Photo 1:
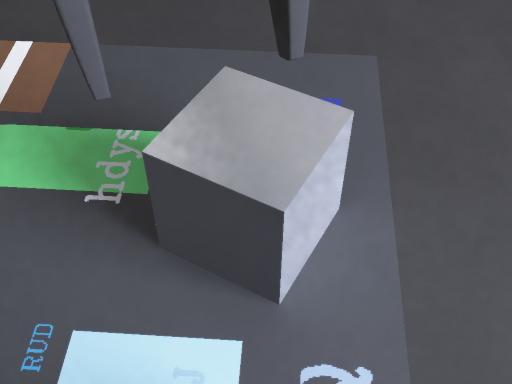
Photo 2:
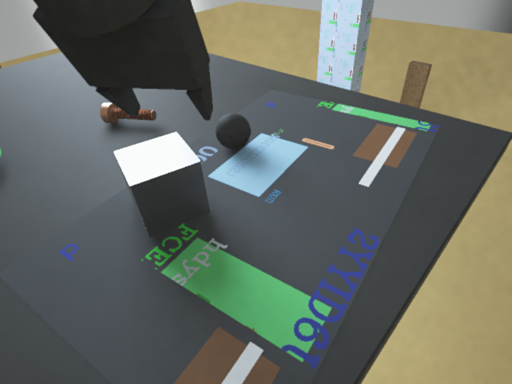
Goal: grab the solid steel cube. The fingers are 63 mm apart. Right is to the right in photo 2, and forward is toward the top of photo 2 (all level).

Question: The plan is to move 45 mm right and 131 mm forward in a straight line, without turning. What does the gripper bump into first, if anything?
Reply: Nothing
